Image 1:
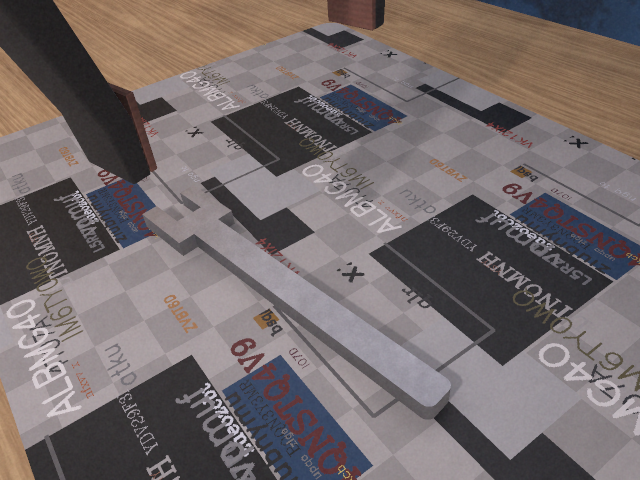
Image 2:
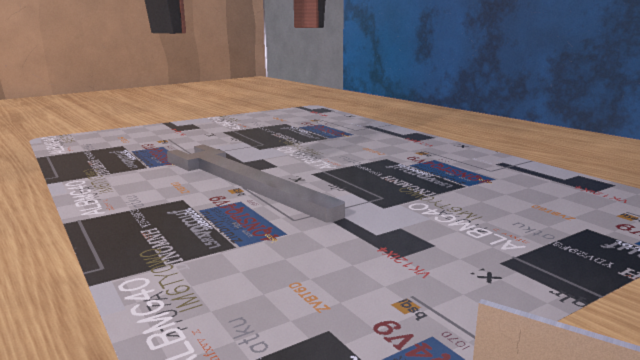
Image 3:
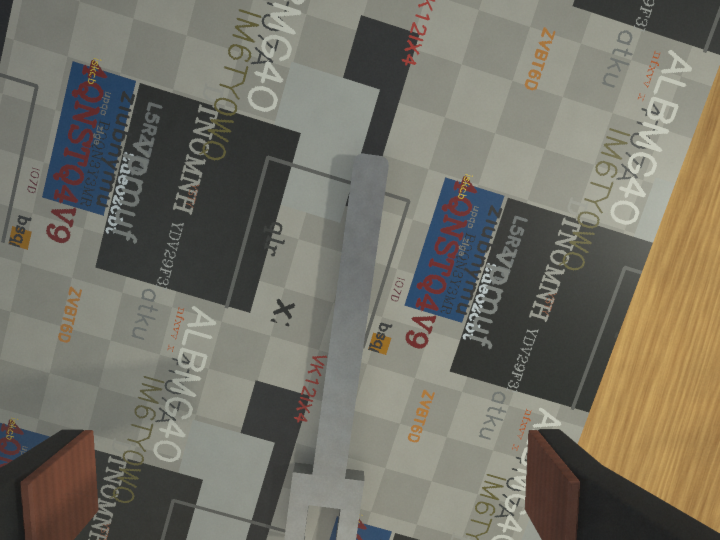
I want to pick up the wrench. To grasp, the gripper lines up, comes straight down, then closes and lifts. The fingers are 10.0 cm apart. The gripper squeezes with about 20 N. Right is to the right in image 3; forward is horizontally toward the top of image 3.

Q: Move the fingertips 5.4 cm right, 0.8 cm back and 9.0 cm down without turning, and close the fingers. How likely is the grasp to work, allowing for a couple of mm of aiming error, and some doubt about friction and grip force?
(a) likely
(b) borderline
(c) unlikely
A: c

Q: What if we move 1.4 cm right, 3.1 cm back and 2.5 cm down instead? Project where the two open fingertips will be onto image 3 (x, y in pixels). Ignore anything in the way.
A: (198, 524) and (541, 524)

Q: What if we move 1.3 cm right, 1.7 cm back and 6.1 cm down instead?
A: (224, 425) and (501, 425)

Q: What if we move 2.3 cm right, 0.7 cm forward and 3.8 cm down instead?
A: (236, 383) and (559, 383)

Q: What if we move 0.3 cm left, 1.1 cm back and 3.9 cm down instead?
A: (153, 438) and (471, 438)

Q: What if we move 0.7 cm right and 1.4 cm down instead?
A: (150, 442) and (532, 441)

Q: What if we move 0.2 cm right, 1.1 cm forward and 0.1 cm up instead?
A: (101, 426) and (537, 426)
